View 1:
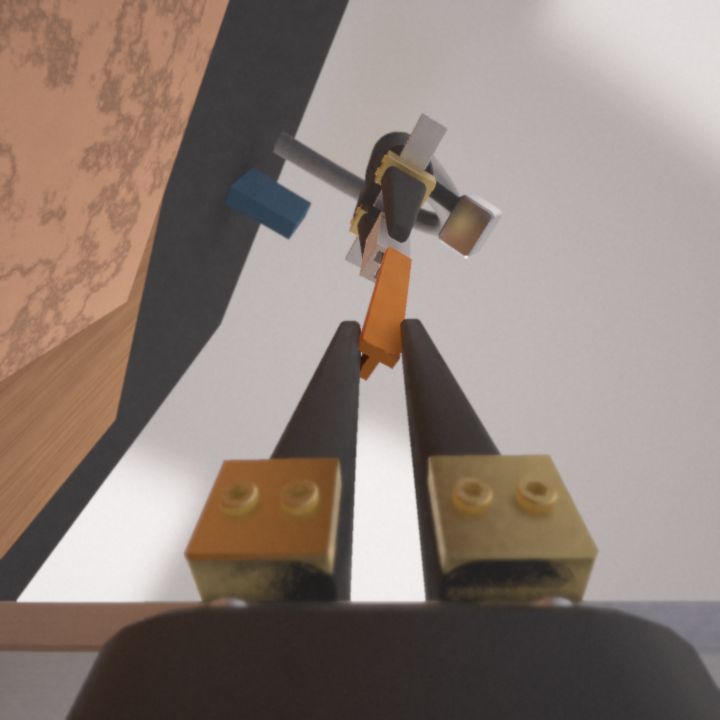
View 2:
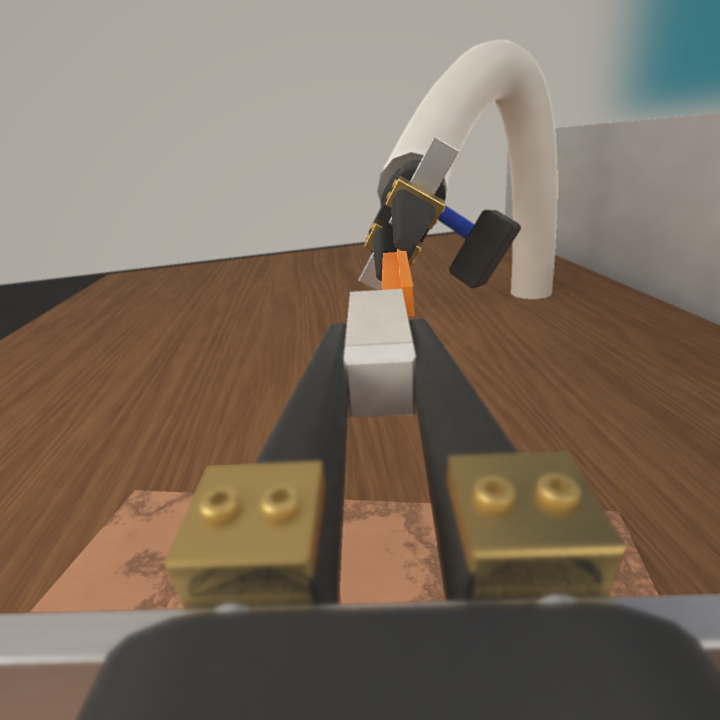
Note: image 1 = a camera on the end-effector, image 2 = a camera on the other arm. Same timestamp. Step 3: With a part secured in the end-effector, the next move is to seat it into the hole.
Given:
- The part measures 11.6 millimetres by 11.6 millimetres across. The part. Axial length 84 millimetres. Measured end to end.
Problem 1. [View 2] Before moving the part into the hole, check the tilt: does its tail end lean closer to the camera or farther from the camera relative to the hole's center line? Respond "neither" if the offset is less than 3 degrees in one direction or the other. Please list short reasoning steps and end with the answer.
Tip at [397, 302]
50 mm back along its center line: [395, 270]
If it were straight, that would be at [390, 262]
The difference has a component of 8.5 px farther from the camera
At about 2.11 px/mm, that's 8.5 / 2.11 = 4.0 mm
Its tail end leans asin(4.0 / 50) = 5° that way, so its tip points closer to the camera
Final answer: farther

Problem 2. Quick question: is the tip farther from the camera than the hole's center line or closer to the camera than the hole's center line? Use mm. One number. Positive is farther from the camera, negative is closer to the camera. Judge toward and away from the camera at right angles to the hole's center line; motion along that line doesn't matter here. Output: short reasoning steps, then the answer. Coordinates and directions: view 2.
View 2: tip at [397, 302], hole at [377, 313]
View 1: tip at [393, 263], hole at [384, 269]
Let g be the gap along the axis, d the offset away from view 2's camera, and s the offset to the right in view 2
s ≈ 7.5 mm
In view 2 it looks 3.7 mm out along the axis: 0.39 g - 0.92 d + 0.06 s = 3.7
In view 1 it looks 3.7 mm across the axis (right is positive): -0.89 d + 0.46 s = 3.7
Solving: g = 7.7 mm, d = -0.3 mm
Final answer: -0.3

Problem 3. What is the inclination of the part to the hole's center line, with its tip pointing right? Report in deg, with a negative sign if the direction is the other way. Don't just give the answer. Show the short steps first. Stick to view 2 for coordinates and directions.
Tip at [397, 302]
50 mm back along its center line: [395, 270]
If it were straight, that would be at [390, 262]
The difference has a component of 3.4 px right
At about 2.18 px/mm, that's 3.4 / 2.18 = 1.6 mm
Its tail end leans asin(1.6 / 50) = 2° that way, so its tip points left
Final answer: -2
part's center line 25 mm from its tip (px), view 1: [388, 284]
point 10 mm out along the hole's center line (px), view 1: [383, 278]
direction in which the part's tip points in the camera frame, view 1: [0.14, -0.52, 0.84]
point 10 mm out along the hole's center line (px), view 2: [376, 303]
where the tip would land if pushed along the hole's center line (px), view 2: [398, 310]
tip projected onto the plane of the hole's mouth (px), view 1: [393, 256]

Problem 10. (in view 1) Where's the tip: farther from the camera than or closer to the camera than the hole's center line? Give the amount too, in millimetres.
6.5 mm closer

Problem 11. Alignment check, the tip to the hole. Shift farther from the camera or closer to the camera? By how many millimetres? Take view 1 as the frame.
6.5 mm farther

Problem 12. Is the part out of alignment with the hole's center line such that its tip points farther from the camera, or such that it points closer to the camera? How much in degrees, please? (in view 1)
4 degrees farther
